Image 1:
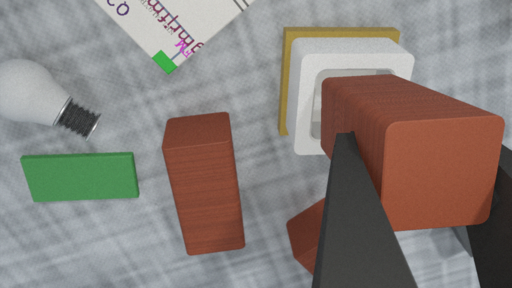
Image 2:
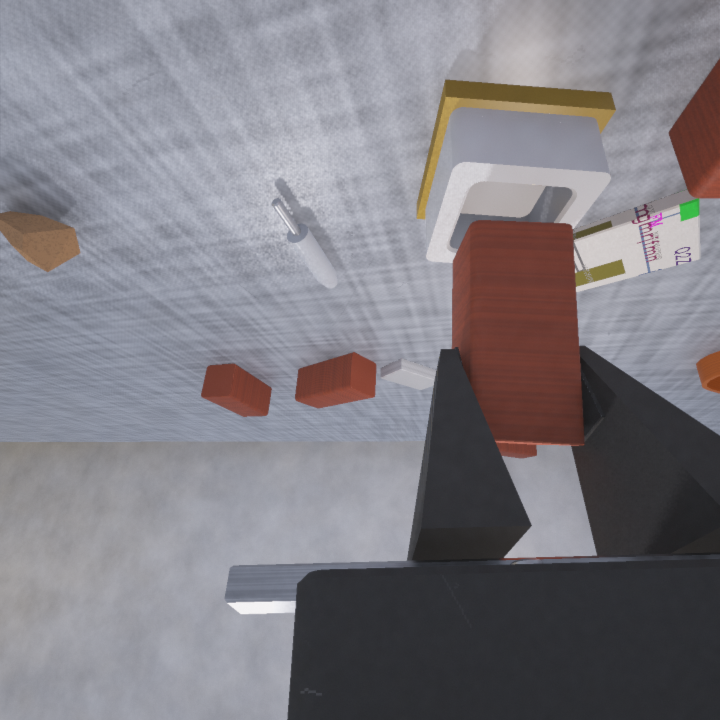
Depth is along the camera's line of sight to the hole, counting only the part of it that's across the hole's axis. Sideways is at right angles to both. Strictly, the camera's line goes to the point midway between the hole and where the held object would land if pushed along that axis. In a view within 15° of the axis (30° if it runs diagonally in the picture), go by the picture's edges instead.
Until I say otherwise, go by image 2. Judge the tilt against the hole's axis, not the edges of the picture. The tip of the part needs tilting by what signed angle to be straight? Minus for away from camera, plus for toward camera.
-11°
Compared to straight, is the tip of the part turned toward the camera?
Yes
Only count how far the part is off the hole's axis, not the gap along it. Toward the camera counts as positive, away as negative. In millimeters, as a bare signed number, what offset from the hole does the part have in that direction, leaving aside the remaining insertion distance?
-1
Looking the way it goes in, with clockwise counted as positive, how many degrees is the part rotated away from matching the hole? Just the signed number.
-3
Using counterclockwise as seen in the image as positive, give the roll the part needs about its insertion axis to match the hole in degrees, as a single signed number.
-3
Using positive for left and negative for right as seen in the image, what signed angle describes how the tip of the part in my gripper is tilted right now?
-4°
